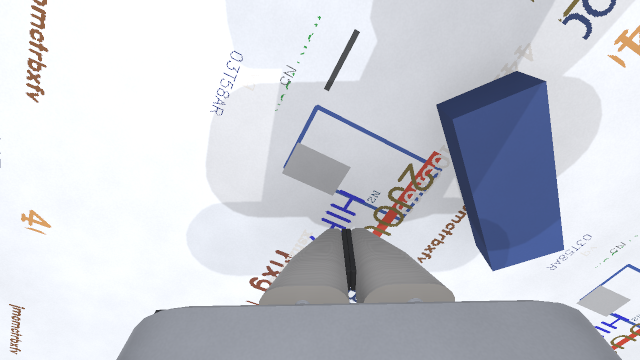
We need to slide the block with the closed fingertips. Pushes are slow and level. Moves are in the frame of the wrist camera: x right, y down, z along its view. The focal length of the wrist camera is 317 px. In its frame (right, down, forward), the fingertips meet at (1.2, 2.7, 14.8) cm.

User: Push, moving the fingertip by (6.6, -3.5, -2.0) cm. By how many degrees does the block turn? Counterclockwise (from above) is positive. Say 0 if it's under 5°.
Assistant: -29
